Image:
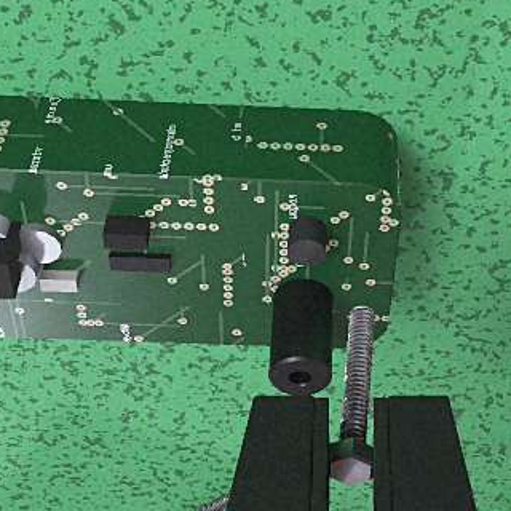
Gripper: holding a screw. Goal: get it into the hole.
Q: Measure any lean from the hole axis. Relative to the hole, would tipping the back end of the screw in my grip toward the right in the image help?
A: Yes
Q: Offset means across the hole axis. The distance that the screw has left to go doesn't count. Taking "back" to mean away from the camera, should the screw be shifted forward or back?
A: back
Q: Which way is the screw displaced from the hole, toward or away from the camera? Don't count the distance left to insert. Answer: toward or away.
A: toward
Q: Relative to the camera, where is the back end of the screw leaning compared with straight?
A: Toward the camera
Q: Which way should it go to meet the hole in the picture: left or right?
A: Left
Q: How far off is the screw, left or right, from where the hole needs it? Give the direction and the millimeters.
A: 8.0 mm right
